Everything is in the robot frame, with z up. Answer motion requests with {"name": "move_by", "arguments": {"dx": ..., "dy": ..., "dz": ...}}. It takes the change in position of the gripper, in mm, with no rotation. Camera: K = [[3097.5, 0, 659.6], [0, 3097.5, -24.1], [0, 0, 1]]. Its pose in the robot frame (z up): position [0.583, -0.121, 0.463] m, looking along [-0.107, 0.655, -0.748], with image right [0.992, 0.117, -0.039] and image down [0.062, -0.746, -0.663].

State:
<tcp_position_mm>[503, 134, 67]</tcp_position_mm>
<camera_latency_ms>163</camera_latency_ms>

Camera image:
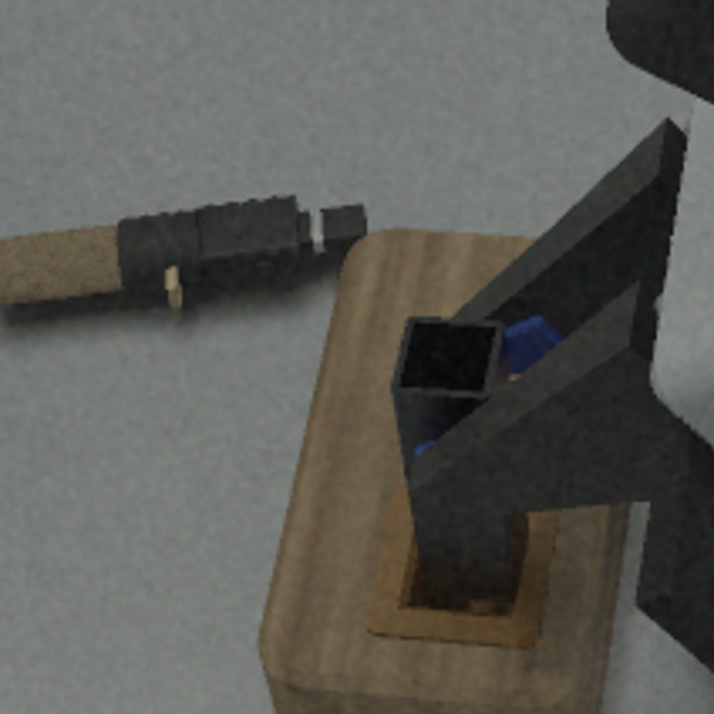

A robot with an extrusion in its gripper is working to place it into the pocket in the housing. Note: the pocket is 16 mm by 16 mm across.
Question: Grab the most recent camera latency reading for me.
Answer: 163 ms
